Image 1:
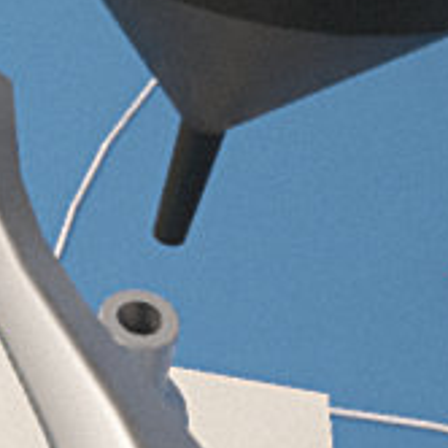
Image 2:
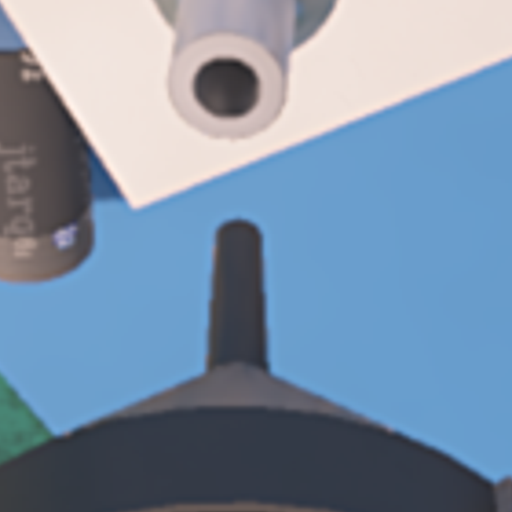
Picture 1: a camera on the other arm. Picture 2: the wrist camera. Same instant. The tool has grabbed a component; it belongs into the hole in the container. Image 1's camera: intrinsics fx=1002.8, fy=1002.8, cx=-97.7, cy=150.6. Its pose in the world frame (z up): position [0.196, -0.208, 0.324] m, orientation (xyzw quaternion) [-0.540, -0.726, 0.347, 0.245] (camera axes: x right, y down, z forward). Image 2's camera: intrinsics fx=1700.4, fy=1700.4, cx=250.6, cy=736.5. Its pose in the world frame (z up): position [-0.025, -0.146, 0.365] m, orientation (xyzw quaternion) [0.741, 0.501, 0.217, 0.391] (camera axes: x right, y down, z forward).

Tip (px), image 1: [169, 234]
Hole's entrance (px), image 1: [139, 317]
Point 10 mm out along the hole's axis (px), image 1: [147, 278]
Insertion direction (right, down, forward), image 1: [0.02, 0.77, 0.64]
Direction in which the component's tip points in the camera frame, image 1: [-0.04, 0.74, 0.67]
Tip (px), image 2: [238, 239]
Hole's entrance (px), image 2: [227, 88]
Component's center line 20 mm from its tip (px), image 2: [237, 362]
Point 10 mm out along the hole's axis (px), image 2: [220, 139]
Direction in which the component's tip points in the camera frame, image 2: [0.00, -0.80, 0.60]
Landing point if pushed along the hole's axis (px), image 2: [254, 108]
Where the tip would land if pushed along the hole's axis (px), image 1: [148, 335]
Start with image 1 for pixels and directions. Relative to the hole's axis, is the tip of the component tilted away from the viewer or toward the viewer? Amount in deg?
Away, 1°
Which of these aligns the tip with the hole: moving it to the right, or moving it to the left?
Left
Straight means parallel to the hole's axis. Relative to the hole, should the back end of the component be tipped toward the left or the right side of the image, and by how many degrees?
Toward the left side, 4 degrees
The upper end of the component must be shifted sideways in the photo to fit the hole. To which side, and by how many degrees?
Left, 4°
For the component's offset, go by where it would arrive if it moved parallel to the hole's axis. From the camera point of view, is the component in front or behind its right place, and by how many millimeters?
In front, 3.5 mm
